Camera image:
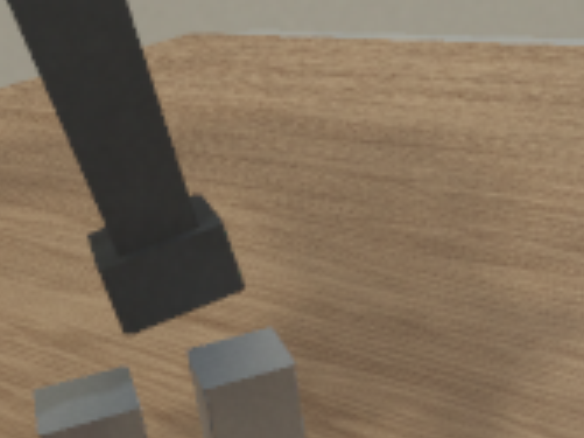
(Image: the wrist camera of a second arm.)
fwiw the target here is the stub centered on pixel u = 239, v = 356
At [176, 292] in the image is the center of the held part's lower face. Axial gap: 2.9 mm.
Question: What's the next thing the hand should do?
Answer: Tilt the held part's upper end 9° right, pivoting on its leading end. Shift the held part 6.5 mm right and 17.6 mm to the near side. Then slide it straight on.
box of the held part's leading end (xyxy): [111, 252, 247, 338]
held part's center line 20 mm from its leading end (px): [127, 163]
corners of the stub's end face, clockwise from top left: [185, 349], [271, 326], [296, 364], [203, 390]
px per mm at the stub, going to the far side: 3.6
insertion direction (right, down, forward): [0.11, 0.93, 0.36]
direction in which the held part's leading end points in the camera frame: [0.25, 0.89, 0.37]
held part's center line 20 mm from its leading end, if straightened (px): [149, 158]
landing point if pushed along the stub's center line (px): [180, 311]
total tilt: 9°
